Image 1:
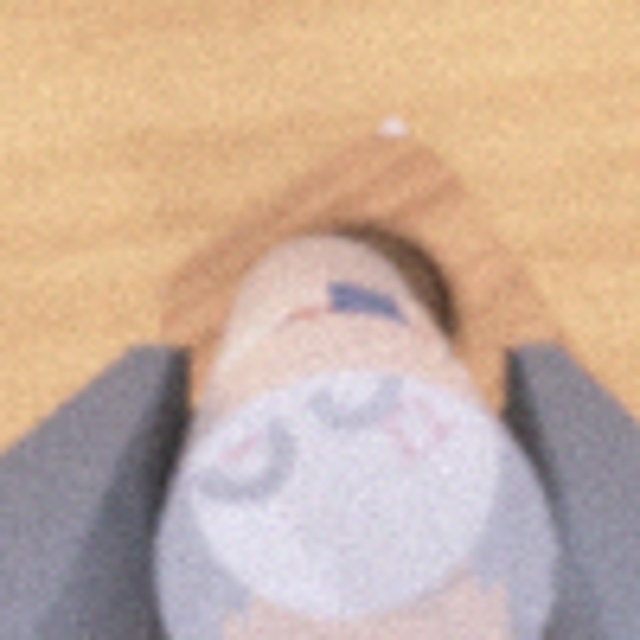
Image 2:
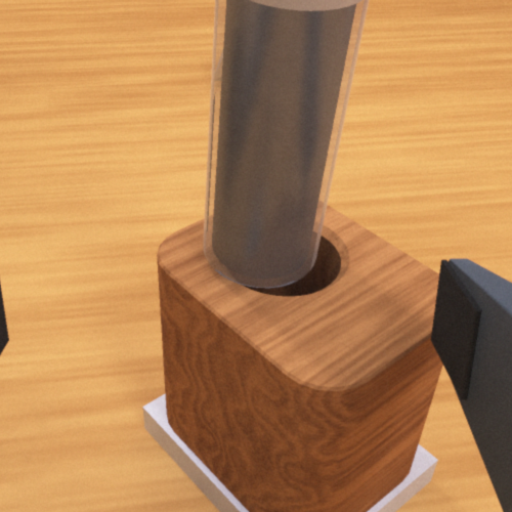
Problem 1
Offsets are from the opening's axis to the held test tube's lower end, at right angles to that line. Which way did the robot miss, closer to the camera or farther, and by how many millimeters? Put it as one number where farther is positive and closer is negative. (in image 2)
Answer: -1.4 mm
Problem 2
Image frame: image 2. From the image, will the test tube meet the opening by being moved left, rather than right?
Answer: No
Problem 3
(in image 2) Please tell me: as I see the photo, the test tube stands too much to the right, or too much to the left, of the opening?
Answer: Too much to the left
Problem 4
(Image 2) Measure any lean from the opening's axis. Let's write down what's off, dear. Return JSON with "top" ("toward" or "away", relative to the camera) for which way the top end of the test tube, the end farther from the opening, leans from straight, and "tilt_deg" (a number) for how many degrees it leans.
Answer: {"top": "toward", "tilt_deg": 4}
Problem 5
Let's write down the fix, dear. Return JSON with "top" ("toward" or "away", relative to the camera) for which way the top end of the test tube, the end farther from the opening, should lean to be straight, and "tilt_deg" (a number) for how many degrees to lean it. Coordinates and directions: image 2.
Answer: {"top": "away", "tilt_deg": 4}
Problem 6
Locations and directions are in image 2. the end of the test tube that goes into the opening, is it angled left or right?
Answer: left
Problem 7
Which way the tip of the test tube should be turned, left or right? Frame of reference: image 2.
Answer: It should be turned to the right.
